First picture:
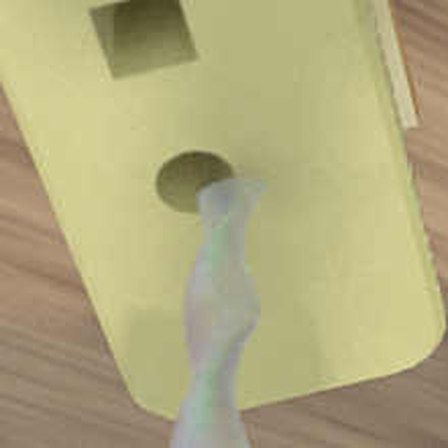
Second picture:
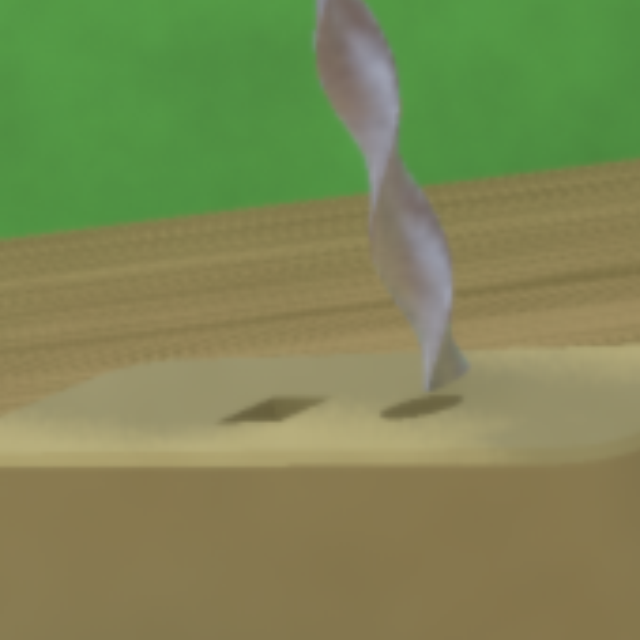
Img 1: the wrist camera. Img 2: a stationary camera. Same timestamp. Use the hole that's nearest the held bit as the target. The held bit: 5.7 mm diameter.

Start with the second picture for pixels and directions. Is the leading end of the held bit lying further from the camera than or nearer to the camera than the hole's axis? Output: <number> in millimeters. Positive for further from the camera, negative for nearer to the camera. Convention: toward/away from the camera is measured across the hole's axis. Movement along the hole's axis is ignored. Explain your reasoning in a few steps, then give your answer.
The second picture: leading end at [447, 377], hole at [421, 406]
The first picture: leading end at [232, 191], hole at [195, 182]
Let g be the gap along the axis, d the offset away from the second picture's camera, and s the offset to the right in the second picture
s ≈ 2.3 mm
In the second picture it looks 1.7 mm out along the axis: 0.98 g + 0.21 d = 1.7
In the first picture it looks 0.8 mm out along the axis: 0.64 g - 0.63 d + 0.45 s = 0.8
Solving: g = 1.4 mm, d = 1.8 mm
Answer: +1.8
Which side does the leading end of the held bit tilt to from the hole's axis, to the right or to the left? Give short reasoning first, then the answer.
Leading end at [447, 377]
20 mm back along its center line: [372, 123]
If it were straight, that would be at [392, 115]
The difference has a component of 21.1 px to the left
At about 13.69 px/mm, that's 21.1 / 13.69 = 1.5 mm
Its rear end leans asin(1.5 / 20) = 4° that way, so its leading end points to the right
Answer: Right
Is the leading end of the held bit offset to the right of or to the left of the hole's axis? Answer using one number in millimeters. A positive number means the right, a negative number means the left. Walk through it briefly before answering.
Leading end at [447, 377], hole at [421, 406]
Gap along the axis ≈ 1.4 mm
Pushed straight in, it lands at [450, 395]
Its miss has a component of 30.5 px to the right
Scale that way ≈ 13.54 px/mm
Offset = 30.5 / 13.54 = 2.3 mm
Answer: +2.3
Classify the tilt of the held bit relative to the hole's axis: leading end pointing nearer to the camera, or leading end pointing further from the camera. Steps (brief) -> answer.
If it were straight, the held bit would be seen about 78° from end-on
It's seen about 74° from end-on
Its rear end leans 78 - 74 = 4° nearer to the camera, so its leading end points further from the camera
Answer: Further
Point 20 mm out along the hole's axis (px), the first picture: [204, 372]
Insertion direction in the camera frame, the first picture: [-0.10, -0.49, 0.86]
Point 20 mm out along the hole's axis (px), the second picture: [366, 143]
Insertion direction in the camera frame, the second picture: [0.20, 0.97, 0.15]
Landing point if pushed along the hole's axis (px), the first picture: [231, 179]
